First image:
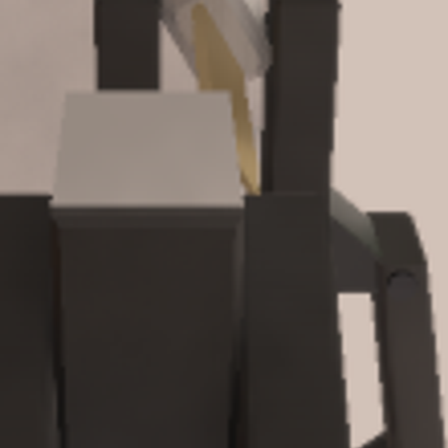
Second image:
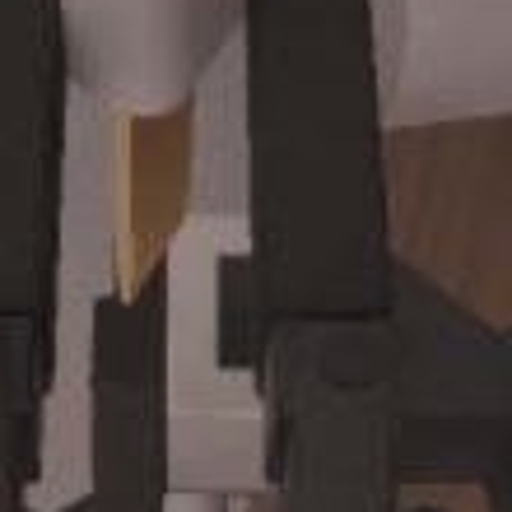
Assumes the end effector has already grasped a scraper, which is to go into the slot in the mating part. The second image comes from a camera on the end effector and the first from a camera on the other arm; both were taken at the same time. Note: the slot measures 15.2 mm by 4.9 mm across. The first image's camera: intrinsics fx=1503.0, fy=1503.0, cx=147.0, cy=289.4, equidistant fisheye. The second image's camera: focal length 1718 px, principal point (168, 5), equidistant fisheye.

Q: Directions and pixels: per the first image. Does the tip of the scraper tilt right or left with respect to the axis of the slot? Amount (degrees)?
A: 0.1 degrees right
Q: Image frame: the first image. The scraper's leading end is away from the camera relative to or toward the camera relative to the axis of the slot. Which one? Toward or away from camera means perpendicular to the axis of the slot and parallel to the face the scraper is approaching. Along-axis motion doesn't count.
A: away
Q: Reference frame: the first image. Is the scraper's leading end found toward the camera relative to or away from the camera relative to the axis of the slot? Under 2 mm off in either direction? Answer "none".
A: away
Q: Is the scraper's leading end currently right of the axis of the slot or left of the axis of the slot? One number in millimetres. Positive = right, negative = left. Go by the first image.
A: 9.6
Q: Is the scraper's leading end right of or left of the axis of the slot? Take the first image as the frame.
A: right
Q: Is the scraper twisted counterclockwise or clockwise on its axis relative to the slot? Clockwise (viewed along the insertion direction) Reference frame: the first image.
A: clockwise
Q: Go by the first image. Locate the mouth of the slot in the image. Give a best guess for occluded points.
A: (147, 210)
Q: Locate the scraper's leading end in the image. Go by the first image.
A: (232, 161)
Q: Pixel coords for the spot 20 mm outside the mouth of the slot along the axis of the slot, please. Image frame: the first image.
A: (147, 130)
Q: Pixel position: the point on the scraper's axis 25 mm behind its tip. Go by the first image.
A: (222, 80)
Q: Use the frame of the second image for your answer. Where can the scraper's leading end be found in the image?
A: (154, 259)
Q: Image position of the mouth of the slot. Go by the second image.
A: (237, 310)
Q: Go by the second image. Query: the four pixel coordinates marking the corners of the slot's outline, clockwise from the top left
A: (216, 253), (256, 253), (259, 369), (217, 369)
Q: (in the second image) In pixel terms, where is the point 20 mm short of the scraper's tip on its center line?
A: (155, 162)
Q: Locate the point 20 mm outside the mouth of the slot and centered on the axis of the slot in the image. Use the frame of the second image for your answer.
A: (246, 228)
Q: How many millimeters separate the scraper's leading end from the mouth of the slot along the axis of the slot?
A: 19.3 mm
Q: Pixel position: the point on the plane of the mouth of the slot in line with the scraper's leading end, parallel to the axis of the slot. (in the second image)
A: (153, 337)
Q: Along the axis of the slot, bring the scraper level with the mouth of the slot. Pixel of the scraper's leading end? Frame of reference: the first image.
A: (242, 240)
